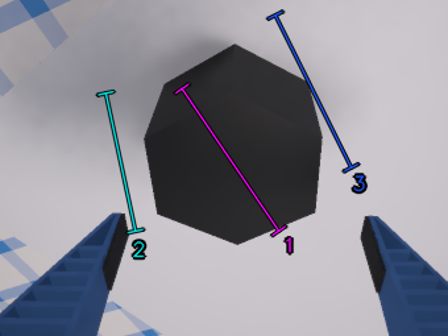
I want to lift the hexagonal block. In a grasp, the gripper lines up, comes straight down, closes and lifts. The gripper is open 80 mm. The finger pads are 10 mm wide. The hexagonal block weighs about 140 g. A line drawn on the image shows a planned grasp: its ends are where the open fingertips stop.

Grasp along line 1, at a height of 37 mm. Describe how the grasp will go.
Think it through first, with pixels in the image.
Open fingertips: [182, 88] and [278, 230]
Way in: clear.
The fingers overlap it by 7 mm from their tips.
Width at the pads: 64 mm
Once gripped, the pads press on it head-on.
Weight: about 140 g
Center of mass: [236, 145], 0 mm horizontally from the middle of where it's gripped
The pads can hold that.
Answer: It's held firmly, and lifts cleanly.
